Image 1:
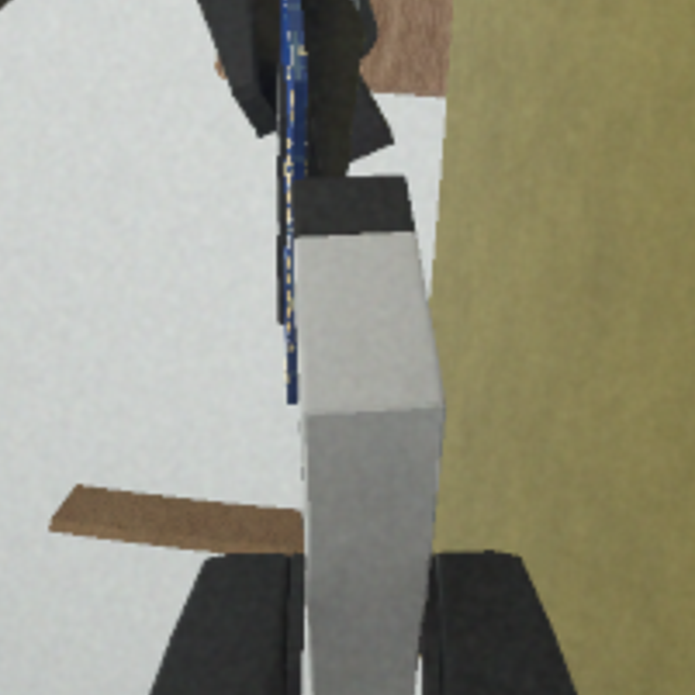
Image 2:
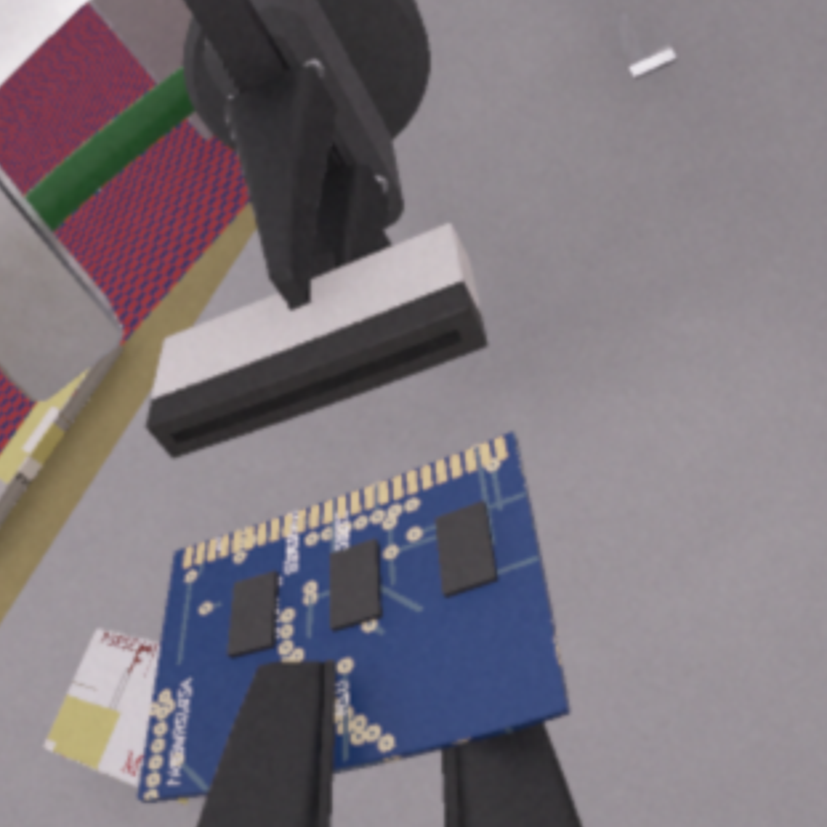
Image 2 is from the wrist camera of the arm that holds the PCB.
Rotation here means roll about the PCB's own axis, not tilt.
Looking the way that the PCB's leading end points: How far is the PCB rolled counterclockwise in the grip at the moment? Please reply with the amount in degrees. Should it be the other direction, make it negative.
26.3
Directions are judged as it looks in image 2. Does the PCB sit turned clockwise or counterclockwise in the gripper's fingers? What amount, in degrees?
counterclockwise, 26.3 degrees
